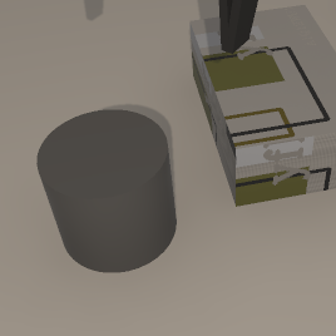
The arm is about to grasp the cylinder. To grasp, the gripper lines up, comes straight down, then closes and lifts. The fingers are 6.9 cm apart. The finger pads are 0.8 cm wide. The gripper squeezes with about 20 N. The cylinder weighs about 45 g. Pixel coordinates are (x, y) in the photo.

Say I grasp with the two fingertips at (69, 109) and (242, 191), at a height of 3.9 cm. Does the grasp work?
No.
